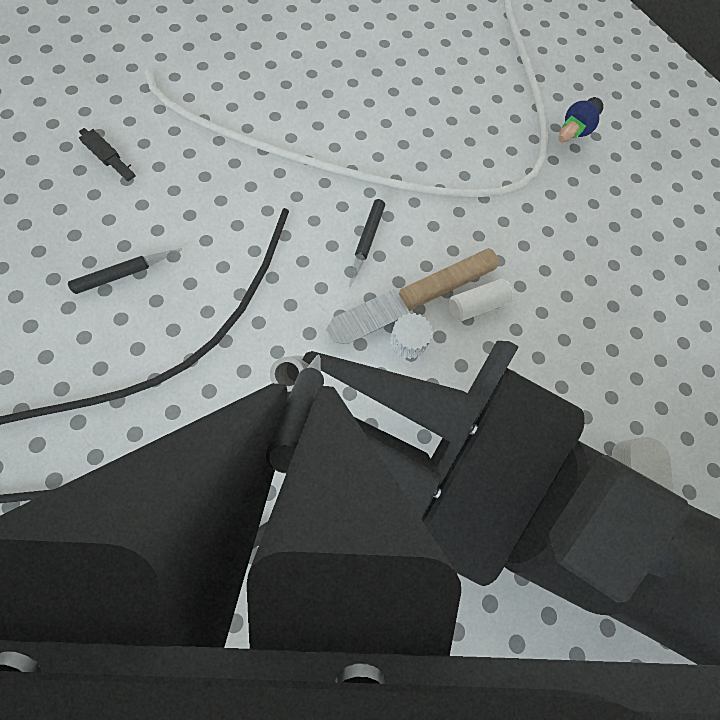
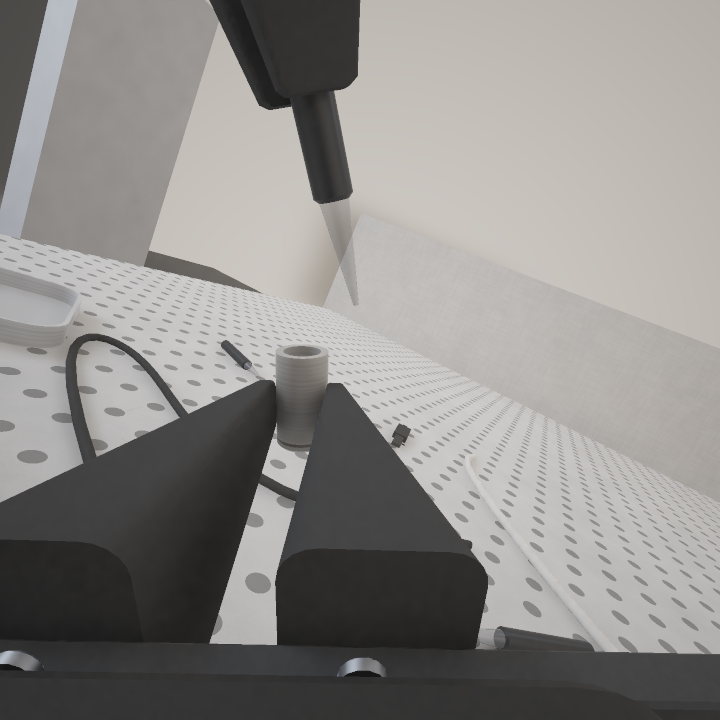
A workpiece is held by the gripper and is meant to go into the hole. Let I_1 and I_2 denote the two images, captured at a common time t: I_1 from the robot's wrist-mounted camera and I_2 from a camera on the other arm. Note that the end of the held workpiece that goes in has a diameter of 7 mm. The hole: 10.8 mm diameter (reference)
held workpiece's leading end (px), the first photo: (318, 356)
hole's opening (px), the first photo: (287, 374)
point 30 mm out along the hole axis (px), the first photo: (269, 380)
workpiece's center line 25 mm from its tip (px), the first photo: (310, 379)
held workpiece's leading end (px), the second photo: (356, 304)
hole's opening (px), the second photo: (302, 351)
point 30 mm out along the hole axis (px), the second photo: (302, 242)
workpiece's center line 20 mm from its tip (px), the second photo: (339, 223)
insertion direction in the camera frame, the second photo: [-0.05, 0.95, 0.31]
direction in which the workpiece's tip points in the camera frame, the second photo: [0.19, 0.87, 0.46]
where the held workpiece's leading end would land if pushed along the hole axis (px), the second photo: (353, 363)
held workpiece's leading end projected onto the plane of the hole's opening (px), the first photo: (323, 355)

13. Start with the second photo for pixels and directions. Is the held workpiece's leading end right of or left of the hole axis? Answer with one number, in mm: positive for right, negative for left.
14

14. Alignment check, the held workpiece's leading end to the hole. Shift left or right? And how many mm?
14 mm left

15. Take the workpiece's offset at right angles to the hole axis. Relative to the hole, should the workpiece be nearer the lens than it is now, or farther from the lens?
Farther

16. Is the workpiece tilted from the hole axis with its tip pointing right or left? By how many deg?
14° right

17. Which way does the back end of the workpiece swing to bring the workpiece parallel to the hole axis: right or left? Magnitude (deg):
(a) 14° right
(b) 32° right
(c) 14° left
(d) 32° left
a

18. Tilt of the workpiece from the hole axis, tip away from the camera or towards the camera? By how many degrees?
8° away

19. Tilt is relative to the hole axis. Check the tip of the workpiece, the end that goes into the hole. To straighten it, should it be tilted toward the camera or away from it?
Toward the camera
